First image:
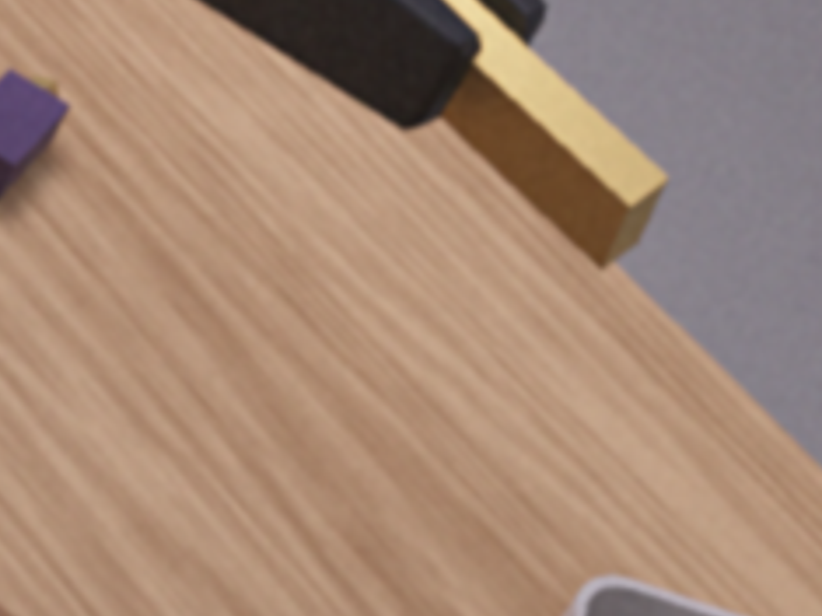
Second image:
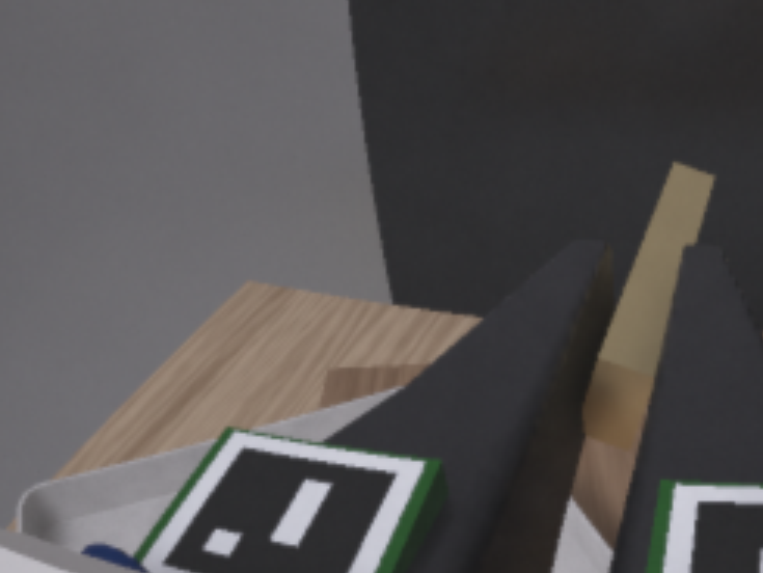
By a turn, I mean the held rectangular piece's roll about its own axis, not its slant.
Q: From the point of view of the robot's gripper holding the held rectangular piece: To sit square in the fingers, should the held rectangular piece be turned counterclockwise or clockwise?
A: counterclockwise
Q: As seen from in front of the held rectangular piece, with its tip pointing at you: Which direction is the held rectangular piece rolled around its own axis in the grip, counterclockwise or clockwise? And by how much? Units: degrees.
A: counterclockwise, 18°
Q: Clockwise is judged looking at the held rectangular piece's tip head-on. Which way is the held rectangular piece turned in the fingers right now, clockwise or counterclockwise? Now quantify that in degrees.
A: counterclockwise, 18°
